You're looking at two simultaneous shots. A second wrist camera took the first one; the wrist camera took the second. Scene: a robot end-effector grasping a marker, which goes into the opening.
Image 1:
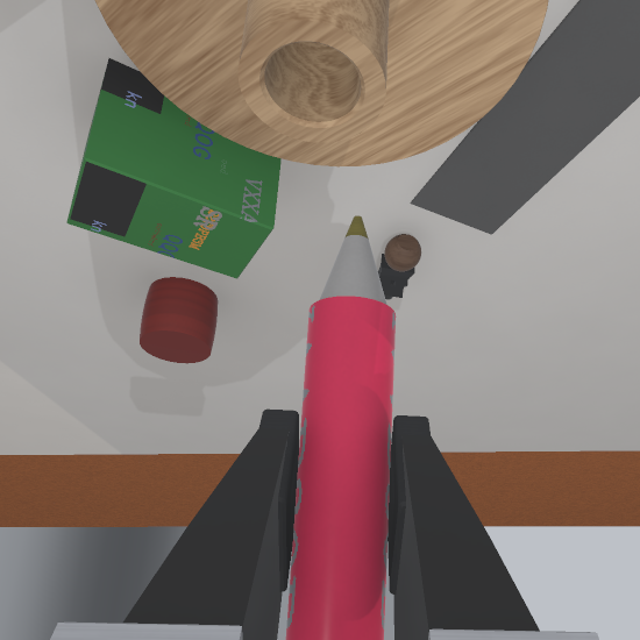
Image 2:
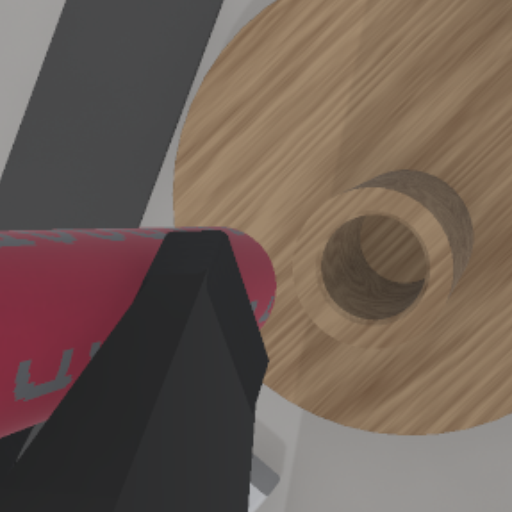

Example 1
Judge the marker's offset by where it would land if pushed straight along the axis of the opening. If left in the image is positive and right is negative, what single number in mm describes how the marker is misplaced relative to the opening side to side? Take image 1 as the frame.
-11.2 mm

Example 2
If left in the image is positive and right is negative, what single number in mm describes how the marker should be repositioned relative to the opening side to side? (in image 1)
+11.2 mm

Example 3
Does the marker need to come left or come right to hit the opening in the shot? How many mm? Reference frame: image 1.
Left, 11.2 mm

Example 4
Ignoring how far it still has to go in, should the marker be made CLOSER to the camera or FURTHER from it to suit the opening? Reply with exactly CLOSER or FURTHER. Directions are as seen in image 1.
CLOSER

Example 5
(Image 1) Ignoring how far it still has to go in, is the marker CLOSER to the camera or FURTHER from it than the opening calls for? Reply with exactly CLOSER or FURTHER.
FURTHER

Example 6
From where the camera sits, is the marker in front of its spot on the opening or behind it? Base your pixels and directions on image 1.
behind

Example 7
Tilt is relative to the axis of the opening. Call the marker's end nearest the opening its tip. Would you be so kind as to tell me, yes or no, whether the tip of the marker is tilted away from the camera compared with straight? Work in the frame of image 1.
No
